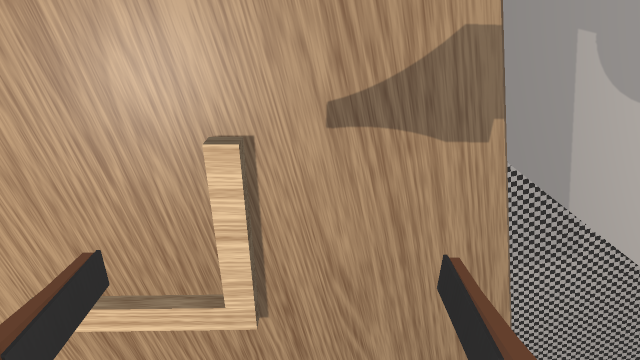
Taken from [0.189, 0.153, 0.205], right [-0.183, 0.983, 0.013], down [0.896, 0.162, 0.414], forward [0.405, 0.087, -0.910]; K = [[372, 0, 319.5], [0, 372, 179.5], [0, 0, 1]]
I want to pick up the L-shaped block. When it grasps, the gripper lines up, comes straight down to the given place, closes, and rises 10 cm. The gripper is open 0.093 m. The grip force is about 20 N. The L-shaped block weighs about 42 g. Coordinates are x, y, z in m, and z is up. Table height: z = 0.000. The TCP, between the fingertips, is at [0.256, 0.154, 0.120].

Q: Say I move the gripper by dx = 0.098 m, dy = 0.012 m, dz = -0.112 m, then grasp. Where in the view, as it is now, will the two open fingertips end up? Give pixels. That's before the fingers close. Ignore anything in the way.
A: [219, 282] and [359, 283]

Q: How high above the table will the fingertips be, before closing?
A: 0.009 m

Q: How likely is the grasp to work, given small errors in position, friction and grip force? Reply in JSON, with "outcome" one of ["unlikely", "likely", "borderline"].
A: {"outcome": "likely"}
